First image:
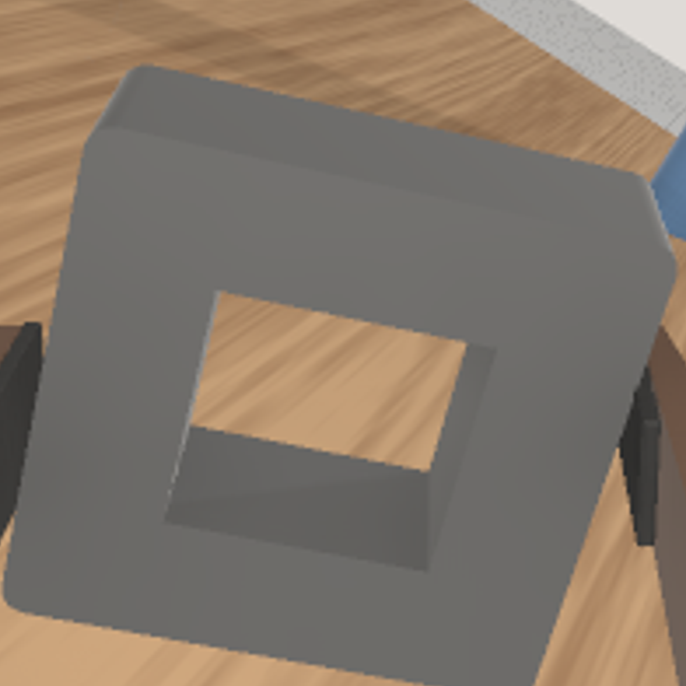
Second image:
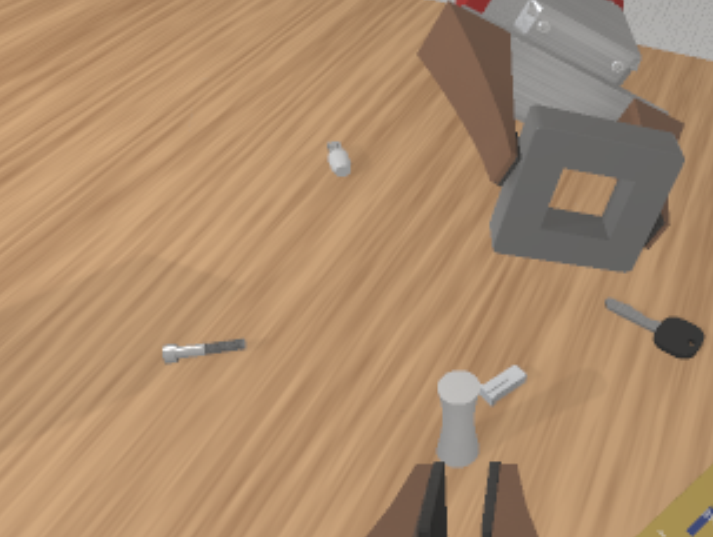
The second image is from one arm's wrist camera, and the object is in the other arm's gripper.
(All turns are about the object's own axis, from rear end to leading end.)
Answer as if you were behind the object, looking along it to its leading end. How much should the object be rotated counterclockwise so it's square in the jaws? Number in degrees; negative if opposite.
14
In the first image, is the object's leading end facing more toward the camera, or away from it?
away
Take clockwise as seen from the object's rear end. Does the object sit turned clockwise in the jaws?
yes
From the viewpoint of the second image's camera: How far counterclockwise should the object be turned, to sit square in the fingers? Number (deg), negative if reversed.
-14
